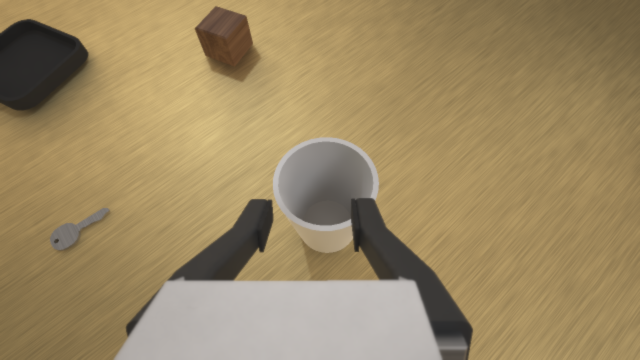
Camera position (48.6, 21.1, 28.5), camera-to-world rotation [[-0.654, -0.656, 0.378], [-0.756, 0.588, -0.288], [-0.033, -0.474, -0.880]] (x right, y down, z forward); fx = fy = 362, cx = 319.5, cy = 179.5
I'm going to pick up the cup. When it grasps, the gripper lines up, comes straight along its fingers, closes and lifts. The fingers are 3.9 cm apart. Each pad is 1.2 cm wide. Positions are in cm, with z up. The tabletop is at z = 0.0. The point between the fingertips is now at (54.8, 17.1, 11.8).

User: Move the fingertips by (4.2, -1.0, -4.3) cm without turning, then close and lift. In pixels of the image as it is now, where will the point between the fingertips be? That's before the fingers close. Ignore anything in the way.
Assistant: (286, 181)

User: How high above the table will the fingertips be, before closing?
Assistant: 7.6 cm

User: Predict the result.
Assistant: It's held firmly, and lifts cleanly.

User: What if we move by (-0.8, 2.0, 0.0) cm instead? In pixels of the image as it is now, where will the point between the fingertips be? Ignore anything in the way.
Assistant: (291, 245)

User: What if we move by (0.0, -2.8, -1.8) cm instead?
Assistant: (351, 191)

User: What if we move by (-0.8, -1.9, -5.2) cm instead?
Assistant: (347, 232)

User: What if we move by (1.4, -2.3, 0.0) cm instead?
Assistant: (328, 164)

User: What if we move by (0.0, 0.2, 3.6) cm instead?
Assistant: (303, 176)

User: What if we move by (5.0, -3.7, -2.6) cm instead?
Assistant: (307, 137)

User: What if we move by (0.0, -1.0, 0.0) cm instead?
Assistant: (326, 197)
